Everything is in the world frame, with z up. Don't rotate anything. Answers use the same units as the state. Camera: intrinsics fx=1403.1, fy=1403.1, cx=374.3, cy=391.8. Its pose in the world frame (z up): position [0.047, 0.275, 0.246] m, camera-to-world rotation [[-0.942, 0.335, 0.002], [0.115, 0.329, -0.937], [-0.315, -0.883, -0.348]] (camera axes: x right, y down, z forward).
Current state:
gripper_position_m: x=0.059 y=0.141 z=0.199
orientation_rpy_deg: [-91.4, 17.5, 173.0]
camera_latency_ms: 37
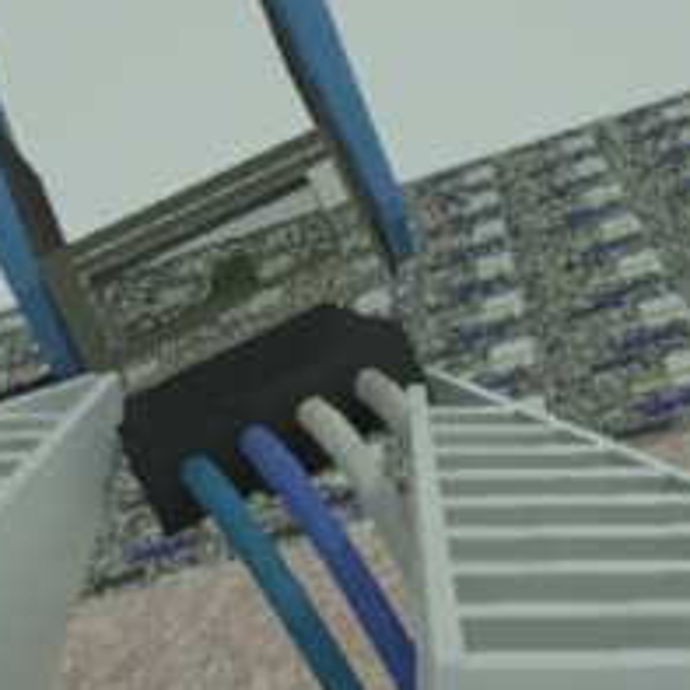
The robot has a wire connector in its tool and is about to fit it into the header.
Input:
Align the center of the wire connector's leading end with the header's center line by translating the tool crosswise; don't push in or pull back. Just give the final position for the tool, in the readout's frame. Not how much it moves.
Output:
x=0.057 y=0.136 z=0.212

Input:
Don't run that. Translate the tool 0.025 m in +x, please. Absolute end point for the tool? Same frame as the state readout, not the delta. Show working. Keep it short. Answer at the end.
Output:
Now at x=0.059 y=0.141 z=0.199
Move by x=0.025 y=0.000 z=0.000
x: 0.059 + 0.025 = 0.084
y: 0.141 + 0.000 = 0.141
z: 0.199 + 0.000 = 0.199
Answer: x=0.084 y=0.141 z=0.199
